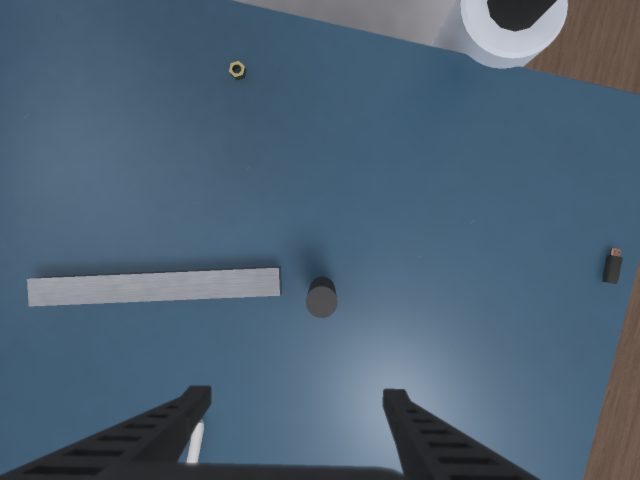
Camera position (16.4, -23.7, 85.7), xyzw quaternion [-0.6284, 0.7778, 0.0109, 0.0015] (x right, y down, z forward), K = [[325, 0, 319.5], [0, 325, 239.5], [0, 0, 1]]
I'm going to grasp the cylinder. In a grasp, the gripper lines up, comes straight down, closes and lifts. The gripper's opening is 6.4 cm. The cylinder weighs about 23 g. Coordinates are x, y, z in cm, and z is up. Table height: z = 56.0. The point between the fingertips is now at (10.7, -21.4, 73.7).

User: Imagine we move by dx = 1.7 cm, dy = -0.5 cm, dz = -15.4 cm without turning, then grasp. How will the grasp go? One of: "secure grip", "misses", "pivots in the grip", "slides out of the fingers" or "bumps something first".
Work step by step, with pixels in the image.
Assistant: Open fingertips: (276, 285) and (351, 286)
Their height above the table: 2.3 cm
Way in: clear.
The fingers overlap it by 3.4 cm from their tips.
Width at the pads: 2.1 cm
Once gripped, the pads press on it head-on.
Weight: about 23 g
Center of mass: (322, 295), 0.7 cm horizontally from the middle of where it's gripped
The pads can hold that.
Answer: secure grip

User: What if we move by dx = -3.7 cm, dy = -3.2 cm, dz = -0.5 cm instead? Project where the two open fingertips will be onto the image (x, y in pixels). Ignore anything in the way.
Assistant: (314, 463) and (479, 466)

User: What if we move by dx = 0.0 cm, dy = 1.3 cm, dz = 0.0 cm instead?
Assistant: (178, 401) and (348, 404)

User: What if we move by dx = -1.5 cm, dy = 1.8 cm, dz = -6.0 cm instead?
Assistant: (223, 375) and (337, 377)

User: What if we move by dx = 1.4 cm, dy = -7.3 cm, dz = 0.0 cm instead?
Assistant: (395, 318) and (568, 320)
